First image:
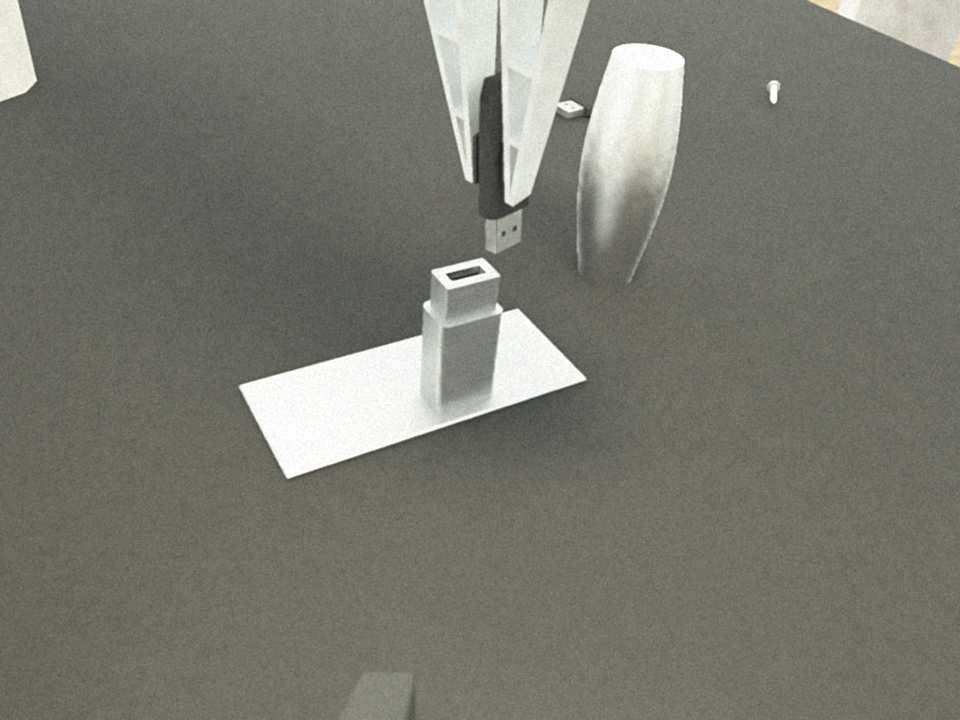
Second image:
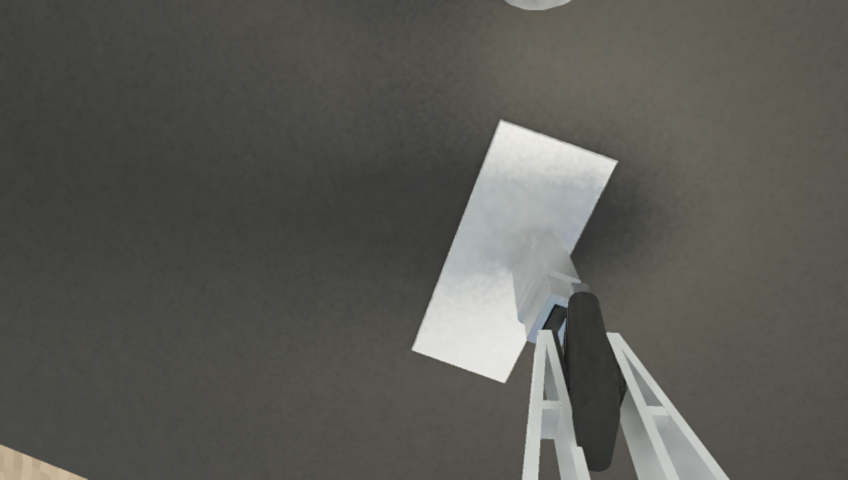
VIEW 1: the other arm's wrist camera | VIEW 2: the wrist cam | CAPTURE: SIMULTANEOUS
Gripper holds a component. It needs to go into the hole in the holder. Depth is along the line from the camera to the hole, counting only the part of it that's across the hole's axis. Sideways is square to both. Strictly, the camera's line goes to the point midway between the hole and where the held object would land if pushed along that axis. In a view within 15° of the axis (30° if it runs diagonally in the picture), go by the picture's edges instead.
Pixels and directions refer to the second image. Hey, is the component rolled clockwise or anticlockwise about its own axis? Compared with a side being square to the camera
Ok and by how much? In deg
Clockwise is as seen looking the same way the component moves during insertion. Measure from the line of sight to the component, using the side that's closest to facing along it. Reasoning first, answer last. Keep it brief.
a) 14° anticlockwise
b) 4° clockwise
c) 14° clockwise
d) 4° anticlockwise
Across its leading end, its midline runs from (568,300) to (585,302)
Square to the camera, that would run from (568,302) to (585,300)
So it's rolled about 14° clockwise
Final answer: c

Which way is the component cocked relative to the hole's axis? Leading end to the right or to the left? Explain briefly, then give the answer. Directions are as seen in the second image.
Leading end at (577,301)
50 mm back along its center line: (595,427)
If it were straight, that would be at (628,436)
The difference has a component of 28.7 px to the left
At about 5.69 px/mm, that's 28.7 / 5.69 = 5.0 mm
Its back end leans asin(5.0 / 50) = 6° that way, so its leading end points to the right
Final answer: right

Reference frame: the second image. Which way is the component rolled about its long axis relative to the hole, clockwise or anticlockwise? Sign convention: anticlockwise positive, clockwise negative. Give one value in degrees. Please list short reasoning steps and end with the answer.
Across its leading end, its midline runs from (568,300) to (585,302)
Matched to the hole, that would run from (569,298) to (584,304)
So it's rolled about 18° anticlockwise
Final answer: 18

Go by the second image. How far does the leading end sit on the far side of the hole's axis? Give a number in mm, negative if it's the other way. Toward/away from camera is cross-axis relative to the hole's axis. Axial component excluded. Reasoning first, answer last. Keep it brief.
The second image: leading end at (577,301), hole at (554,322)
The first image: leading end at (503,245), hole at (465,273)
Let g be the gap along the axis, d the offset away from the second image's camera, and s the offset to the right in the second image
s ≈ 8.2 mm
In the second image it looks -4.5 mm out along the axis: 0.54 g + 0.84 d - 0.04 s = -4.5
In the first image it looks 9.5 mm out along the axis: 0.84 g - 0.52 d - 0.18 s = 9.5
Solving: g = 7.1 mm, d = -9.6 mm
Final answer: -9.6

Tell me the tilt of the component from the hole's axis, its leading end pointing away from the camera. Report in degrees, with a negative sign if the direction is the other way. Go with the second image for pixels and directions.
4

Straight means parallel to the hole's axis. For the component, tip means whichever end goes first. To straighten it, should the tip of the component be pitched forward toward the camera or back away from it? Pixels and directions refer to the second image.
The tip should be pitched forward toward the camera.

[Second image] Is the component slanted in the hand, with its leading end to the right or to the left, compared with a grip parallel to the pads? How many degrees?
right, 10°
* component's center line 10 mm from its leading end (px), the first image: (503,216)
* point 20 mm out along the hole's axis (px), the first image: (470,216)
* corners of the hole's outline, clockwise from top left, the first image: (443,273), (479,264), (487,273), (451,282)
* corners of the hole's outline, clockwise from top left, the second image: (554,303), (570,309), (553,341), (537,335)
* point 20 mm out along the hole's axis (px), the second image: (564,362)
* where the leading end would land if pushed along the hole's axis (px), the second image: (572,289)
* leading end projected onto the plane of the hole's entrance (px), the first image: (501,265)

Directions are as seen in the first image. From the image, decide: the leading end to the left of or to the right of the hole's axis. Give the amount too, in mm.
right, 10.7 mm

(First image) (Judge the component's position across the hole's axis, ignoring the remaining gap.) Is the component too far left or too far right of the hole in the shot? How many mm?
Right, 10.7 mm

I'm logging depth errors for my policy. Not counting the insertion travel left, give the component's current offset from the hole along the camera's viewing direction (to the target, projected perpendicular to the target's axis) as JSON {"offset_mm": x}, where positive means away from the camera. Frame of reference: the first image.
{"offset_mm": 6.6}

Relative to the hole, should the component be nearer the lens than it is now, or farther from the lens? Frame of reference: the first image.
Nearer

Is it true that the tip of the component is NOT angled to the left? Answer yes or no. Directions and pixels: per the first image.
yes

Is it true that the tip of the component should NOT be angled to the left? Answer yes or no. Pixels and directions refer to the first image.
no
